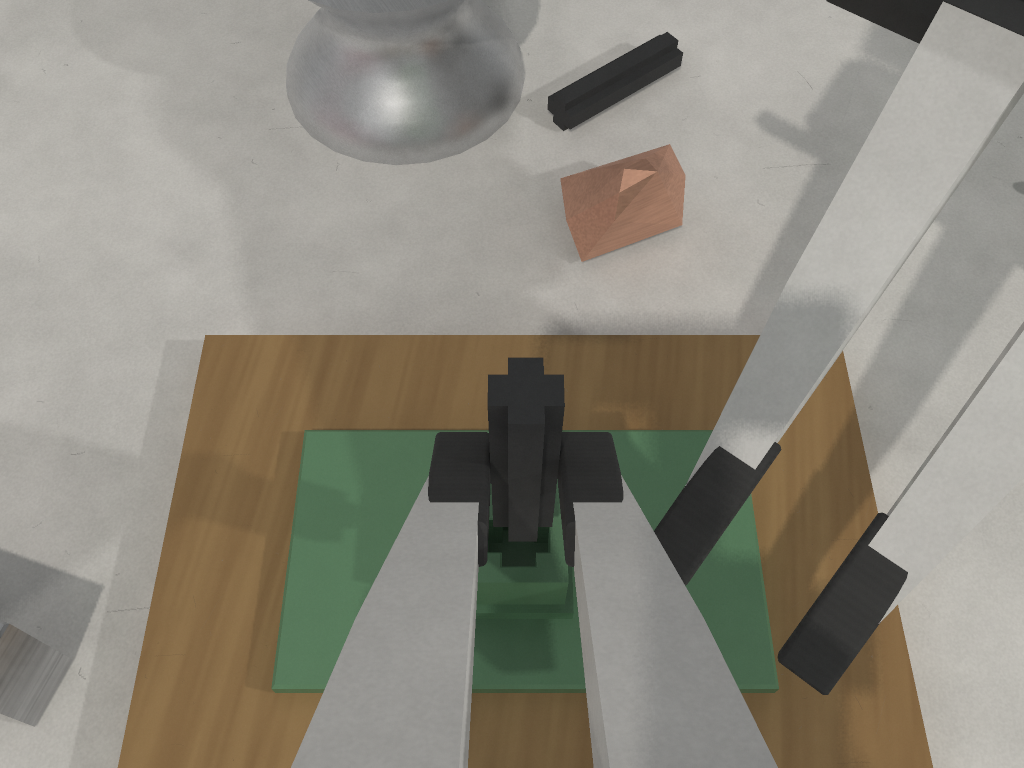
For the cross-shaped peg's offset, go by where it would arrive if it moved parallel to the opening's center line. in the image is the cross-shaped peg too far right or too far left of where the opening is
too far right
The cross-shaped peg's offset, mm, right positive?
0.7 mm
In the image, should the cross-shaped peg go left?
Yes
